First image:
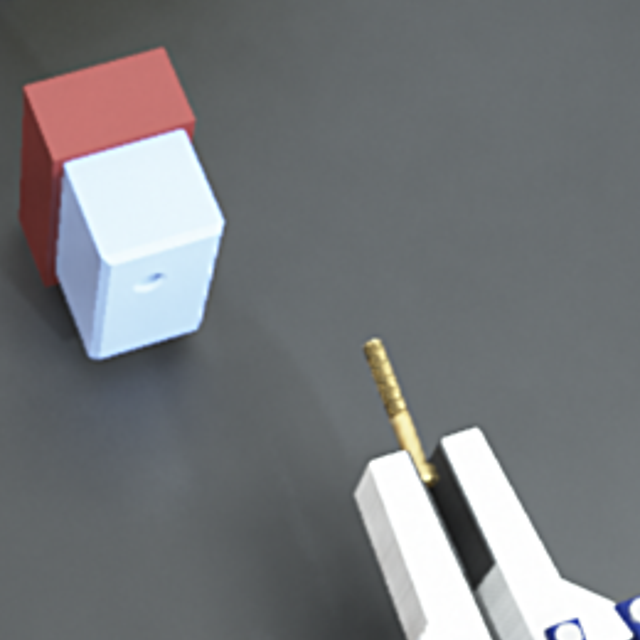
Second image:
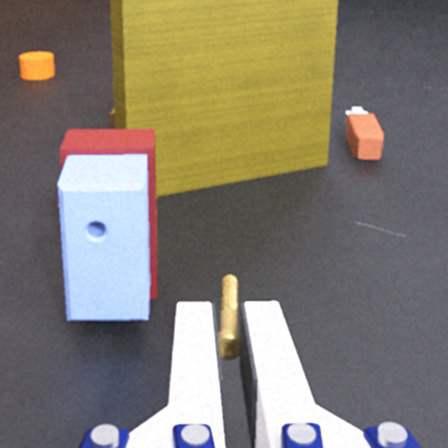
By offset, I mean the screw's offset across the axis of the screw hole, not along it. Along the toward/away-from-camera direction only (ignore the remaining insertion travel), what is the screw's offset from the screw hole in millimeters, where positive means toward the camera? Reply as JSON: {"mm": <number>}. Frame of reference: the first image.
{"mm": -12.1}
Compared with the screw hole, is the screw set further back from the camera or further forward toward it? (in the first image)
Further back
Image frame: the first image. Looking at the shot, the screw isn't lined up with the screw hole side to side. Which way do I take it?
Left
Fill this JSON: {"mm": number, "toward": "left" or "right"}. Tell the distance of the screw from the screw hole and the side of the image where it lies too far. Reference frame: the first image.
{"mm": 36.0, "toward": "right"}
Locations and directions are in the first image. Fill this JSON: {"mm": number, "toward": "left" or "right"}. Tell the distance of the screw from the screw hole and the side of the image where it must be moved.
{"mm": 36.0, "toward": "left"}
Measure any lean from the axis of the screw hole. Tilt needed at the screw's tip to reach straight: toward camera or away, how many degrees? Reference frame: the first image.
Toward, 6°
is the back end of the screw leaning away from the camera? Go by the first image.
no
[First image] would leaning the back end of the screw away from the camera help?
yes
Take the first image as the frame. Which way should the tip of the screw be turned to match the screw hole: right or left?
Left
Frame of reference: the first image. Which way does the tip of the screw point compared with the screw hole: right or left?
Right
